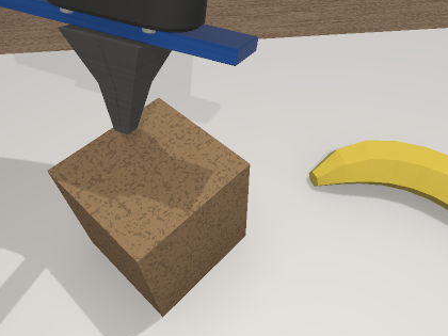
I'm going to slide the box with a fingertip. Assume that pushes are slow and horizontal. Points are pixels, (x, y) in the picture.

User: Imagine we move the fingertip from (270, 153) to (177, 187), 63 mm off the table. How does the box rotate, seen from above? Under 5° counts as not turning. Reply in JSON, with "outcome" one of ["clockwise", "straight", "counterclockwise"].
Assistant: {"outcome": "clockwise"}
